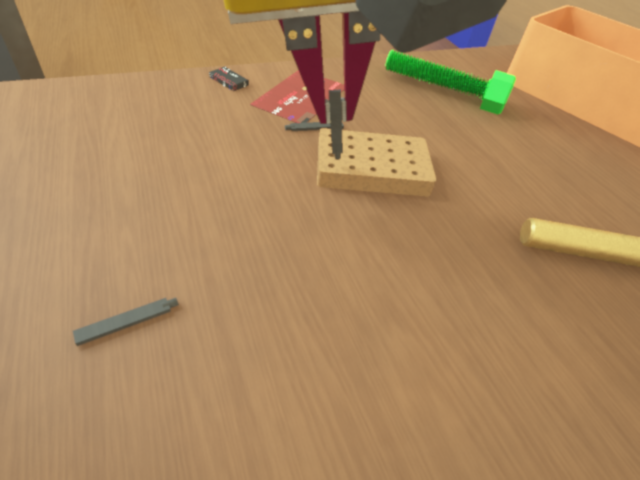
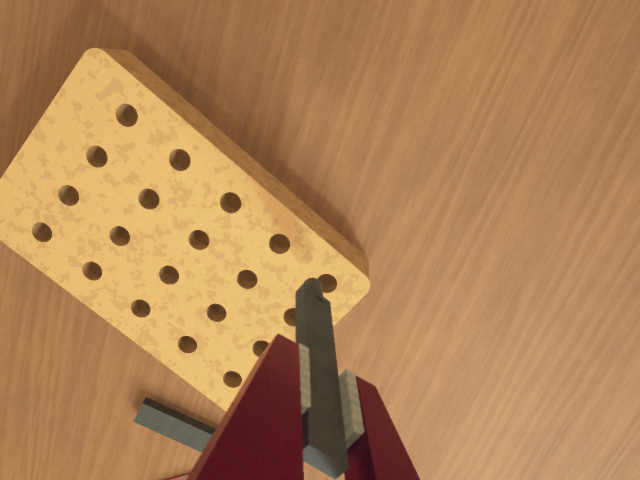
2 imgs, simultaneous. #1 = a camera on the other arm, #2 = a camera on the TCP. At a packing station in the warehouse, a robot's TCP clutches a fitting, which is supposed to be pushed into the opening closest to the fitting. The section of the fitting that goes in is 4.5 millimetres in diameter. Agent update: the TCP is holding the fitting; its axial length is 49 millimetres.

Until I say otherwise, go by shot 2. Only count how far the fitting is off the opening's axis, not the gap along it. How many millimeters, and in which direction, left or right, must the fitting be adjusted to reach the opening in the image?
3.2 mm, right
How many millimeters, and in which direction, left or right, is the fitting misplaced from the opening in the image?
3.2 mm, left
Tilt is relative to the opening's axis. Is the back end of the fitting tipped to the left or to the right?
right
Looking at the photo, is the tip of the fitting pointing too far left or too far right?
It's pointing too far left.
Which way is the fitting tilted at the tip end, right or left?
Left
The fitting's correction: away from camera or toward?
Away from the camera.
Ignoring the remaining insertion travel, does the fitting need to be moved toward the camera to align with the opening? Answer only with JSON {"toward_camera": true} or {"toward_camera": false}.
{"toward_camera": false}
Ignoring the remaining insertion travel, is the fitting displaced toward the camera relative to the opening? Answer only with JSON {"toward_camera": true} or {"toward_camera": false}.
{"toward_camera": true}
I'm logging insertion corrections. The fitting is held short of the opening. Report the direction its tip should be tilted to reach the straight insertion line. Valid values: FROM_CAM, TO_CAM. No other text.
FROM_CAM
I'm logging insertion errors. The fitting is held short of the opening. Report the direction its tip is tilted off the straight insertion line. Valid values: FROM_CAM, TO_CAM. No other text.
TO_CAM
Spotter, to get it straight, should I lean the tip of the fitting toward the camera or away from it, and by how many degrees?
Away from the camera, 6°
